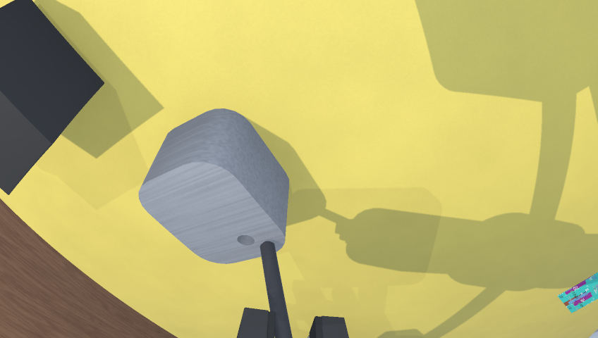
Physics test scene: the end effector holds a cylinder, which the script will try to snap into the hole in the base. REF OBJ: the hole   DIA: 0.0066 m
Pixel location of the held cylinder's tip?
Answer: [266, 243]

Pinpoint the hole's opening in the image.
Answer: [245, 240]

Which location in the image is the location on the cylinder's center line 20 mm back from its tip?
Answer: [275, 291]

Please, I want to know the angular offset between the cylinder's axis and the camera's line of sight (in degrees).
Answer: 57

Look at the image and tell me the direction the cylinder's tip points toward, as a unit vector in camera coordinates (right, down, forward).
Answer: [-0.18, -0.71, 0.68]

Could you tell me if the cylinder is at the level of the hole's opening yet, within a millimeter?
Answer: Yes

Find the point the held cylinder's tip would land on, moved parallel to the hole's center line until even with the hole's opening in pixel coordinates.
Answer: [267, 242]

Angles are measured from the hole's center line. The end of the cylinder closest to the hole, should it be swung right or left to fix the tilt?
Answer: It should be swung right.

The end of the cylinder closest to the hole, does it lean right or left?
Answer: It leans left.

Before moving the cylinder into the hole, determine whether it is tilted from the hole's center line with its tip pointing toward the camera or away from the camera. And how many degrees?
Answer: 0°

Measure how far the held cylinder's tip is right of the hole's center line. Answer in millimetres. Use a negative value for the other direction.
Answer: 8.1
